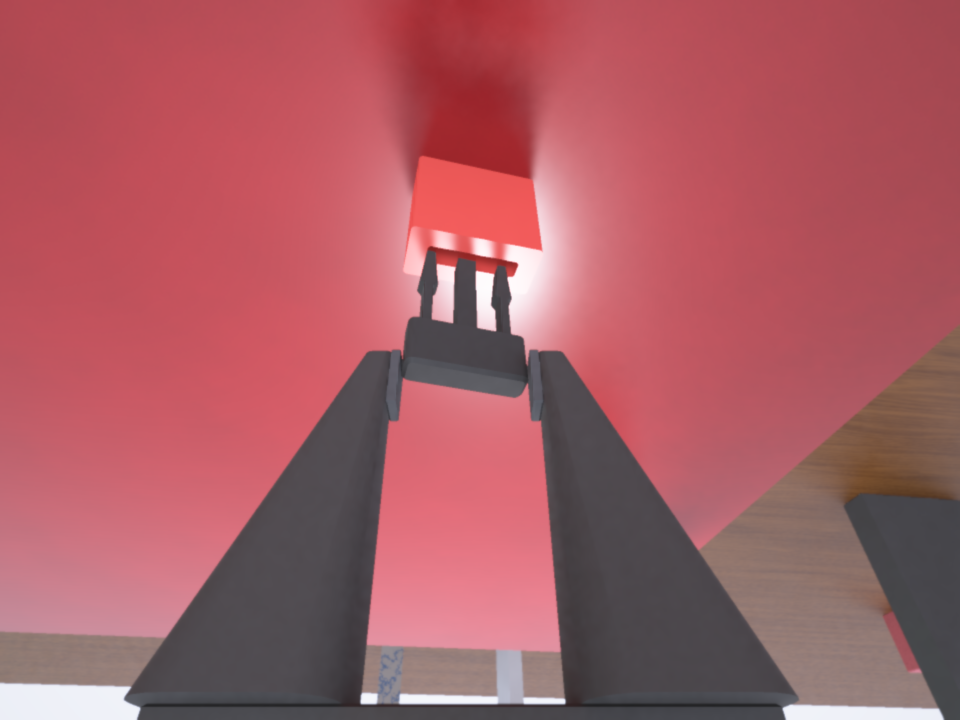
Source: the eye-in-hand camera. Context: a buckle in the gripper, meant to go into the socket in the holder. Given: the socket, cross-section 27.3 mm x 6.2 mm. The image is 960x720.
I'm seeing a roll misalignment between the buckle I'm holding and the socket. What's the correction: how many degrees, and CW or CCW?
2° CCW
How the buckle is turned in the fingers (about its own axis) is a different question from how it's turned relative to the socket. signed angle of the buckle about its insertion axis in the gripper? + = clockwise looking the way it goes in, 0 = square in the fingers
+15°
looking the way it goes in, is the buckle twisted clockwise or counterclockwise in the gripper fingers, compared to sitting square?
clockwise
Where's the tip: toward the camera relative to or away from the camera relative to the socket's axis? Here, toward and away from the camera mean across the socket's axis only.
Away
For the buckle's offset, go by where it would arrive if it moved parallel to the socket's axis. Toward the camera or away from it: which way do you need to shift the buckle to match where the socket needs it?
Toward
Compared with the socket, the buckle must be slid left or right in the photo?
Right
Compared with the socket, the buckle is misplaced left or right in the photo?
Left
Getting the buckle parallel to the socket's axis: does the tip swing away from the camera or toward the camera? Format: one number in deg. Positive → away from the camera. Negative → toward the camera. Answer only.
-3
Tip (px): (464, 265)
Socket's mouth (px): (472, 262)
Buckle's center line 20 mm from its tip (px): (465, 311)
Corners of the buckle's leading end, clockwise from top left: (427, 250), (506, 266), (500, 280), (423, 264)
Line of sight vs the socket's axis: 40°
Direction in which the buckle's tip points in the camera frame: [-0.01, -0.72, 0.69]
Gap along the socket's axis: 0.3 mm
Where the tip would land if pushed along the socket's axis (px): (464, 265)
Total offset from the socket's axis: 2.4 mm
